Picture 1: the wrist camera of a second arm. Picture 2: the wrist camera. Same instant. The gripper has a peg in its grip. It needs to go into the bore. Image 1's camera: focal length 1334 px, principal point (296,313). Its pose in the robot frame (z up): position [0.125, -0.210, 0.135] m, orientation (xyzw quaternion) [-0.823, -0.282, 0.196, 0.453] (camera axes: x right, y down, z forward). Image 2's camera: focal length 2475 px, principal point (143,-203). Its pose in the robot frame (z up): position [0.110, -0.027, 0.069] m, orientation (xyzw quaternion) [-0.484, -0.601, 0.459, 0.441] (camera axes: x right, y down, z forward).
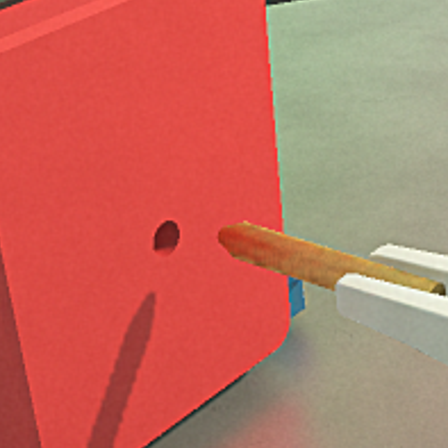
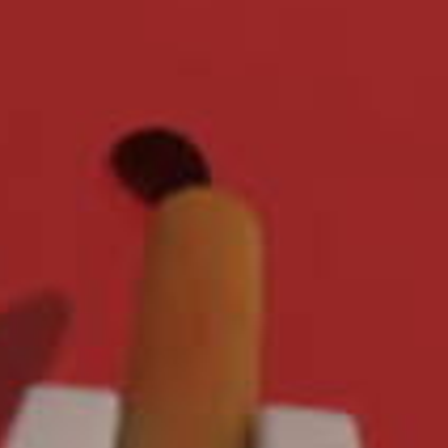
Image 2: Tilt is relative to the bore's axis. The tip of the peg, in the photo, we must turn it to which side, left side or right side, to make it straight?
right

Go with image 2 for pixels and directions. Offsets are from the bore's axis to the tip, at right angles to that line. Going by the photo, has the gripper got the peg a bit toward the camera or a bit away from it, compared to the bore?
A bit toward the camera, 3.0 mm.

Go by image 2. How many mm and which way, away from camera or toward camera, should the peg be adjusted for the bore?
3.0 mm away from the camera.

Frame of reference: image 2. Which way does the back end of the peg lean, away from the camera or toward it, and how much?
Away from the camera, 2 degrees.
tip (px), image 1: (222,234)
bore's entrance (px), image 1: (166,238)
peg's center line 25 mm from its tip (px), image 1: (325,267)
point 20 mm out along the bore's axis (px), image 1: (240,263)
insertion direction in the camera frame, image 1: [-0.79, -0.27, 0.56]
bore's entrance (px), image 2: (156,179)
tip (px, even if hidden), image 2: (204,215)
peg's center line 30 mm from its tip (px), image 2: (187,427)
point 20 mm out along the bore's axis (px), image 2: (123,282)
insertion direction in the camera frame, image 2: [0.11, -0.18, 0.98]
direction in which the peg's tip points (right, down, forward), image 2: [0.06, -0.23, 0.97]
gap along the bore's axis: 12.0 mm
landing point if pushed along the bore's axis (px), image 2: (219,157)
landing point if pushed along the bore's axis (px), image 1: (179,220)
